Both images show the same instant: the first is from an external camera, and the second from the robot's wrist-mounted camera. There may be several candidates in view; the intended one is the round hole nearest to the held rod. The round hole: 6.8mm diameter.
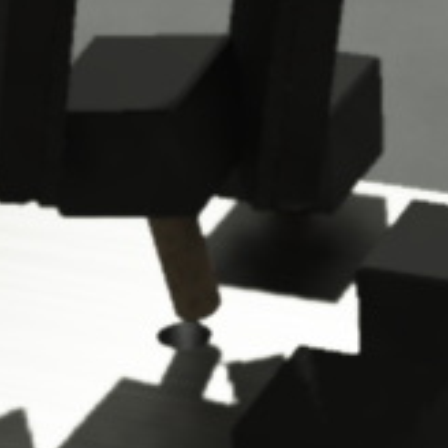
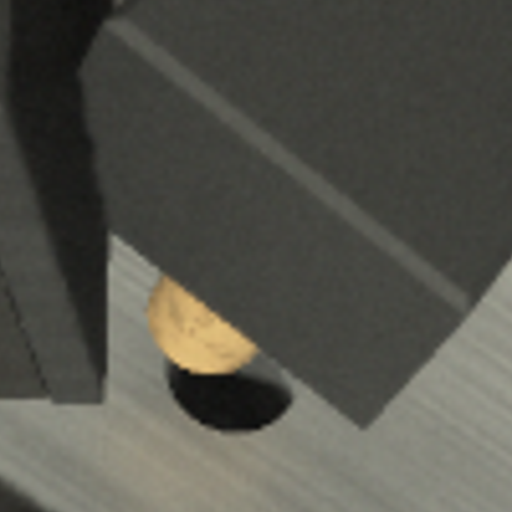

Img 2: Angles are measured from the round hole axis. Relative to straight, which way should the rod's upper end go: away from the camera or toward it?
Its upper end should go toward the camera.

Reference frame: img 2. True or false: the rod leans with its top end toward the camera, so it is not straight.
False

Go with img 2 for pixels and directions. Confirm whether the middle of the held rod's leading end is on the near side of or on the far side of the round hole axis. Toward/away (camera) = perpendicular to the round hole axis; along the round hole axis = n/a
far side

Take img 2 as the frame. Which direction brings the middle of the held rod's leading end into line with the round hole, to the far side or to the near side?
near side

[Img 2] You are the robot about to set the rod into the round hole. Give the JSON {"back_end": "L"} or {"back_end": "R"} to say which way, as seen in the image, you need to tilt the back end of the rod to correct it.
{"back_end": "L"}

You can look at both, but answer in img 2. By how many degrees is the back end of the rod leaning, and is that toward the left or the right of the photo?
11°, toward the right.
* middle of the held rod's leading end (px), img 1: [199, 311]
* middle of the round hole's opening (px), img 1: [184, 335]
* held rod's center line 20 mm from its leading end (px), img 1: [156, 164]
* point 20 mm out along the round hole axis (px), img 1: [173, 182]
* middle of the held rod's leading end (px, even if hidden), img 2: [202, 324]
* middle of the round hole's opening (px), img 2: [233, 371]
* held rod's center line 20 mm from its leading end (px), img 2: [321, 151]
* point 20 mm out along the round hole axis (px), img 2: [270, 199]
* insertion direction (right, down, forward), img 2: [-0.25, 0.27, 0.93]
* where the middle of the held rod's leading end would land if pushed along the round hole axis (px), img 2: [197, 351]
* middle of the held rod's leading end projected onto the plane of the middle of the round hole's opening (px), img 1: [201, 337]

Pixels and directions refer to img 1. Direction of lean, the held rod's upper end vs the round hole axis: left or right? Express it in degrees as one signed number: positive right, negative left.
-11

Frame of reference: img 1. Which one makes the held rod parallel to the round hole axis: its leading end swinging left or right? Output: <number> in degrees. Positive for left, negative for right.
11
